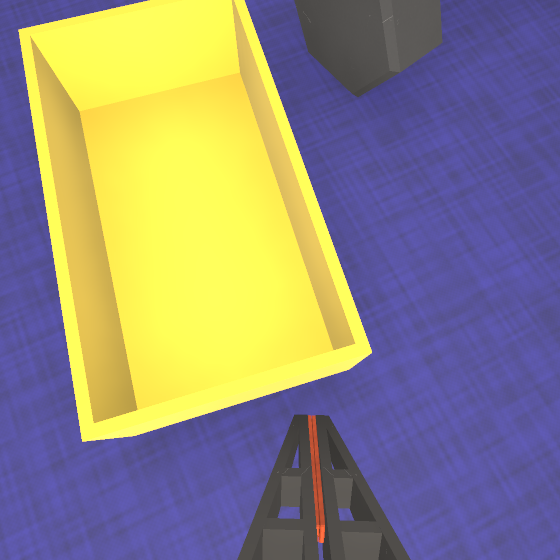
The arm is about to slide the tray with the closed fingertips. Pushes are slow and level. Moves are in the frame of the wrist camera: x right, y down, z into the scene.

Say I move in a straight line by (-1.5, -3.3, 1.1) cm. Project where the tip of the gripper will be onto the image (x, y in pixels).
(267, 320)

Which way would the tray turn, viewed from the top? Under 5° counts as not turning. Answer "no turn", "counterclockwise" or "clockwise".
no turn
